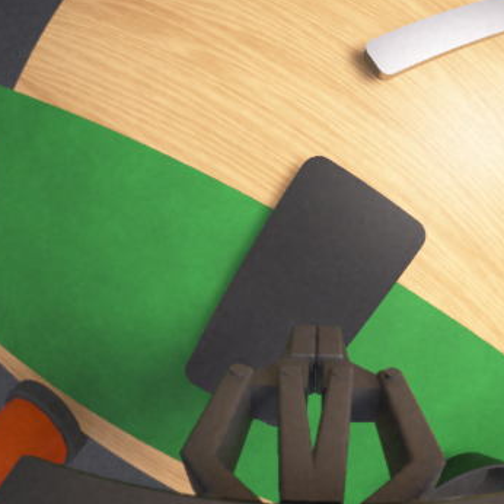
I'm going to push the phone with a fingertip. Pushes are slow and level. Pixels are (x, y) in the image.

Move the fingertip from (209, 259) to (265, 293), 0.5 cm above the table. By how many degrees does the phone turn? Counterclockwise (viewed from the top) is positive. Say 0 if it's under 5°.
0

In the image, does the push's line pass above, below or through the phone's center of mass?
Through it

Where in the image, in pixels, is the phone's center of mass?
(293, 308)
